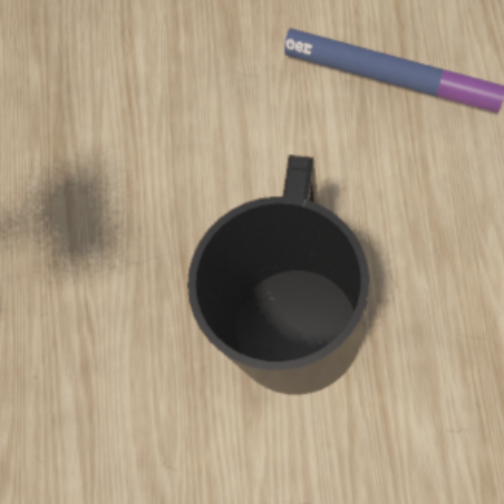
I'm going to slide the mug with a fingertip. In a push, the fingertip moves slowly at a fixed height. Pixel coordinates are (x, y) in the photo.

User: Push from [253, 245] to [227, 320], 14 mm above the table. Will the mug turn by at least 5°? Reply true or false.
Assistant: true
